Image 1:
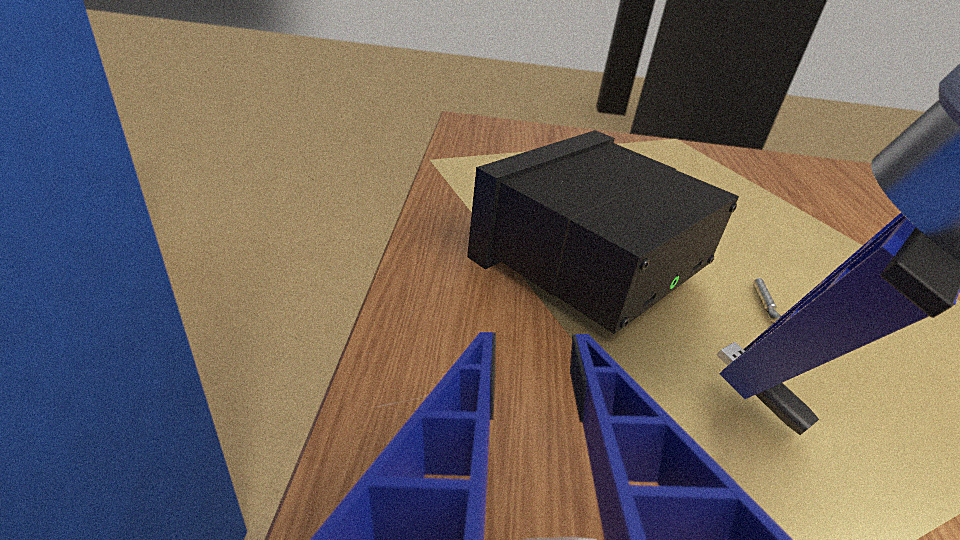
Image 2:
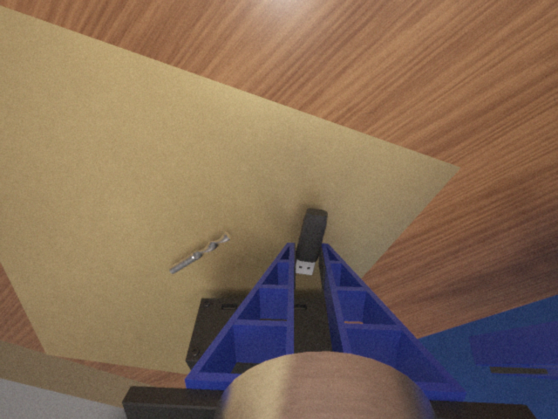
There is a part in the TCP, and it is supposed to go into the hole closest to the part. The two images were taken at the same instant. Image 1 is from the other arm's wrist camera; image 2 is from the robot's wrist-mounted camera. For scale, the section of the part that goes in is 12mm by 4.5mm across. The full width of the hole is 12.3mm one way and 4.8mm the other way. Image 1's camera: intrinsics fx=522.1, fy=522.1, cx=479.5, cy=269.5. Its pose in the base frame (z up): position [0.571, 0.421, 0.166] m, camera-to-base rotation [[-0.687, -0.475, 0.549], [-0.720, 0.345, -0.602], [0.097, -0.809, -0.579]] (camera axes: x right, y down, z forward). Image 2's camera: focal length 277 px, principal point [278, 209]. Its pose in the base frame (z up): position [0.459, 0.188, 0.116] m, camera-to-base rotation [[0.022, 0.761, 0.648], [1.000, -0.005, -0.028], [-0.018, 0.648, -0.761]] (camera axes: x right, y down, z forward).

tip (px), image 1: [725, 348]
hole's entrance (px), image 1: [649, 300]
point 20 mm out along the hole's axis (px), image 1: [683, 320]
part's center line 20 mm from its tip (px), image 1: [759, 380]
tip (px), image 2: [302, 271]
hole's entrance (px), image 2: [298, 307]
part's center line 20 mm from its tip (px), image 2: [308, 248]
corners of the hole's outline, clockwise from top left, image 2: [290, 304], [306, 304], [306, 309], [290, 309]
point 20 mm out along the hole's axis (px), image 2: [299, 292]
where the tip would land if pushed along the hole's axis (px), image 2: [300, 306]
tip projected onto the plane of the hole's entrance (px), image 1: [647, 302]

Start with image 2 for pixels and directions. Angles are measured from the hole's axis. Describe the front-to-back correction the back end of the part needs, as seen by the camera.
Leaning toward the camera

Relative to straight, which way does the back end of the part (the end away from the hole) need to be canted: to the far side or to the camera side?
Camera side

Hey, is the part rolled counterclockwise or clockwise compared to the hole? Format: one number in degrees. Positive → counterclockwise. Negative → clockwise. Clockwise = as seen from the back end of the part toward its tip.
-2

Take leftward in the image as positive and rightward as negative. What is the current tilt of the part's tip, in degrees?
8°

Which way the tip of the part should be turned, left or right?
It should be turned to the right.
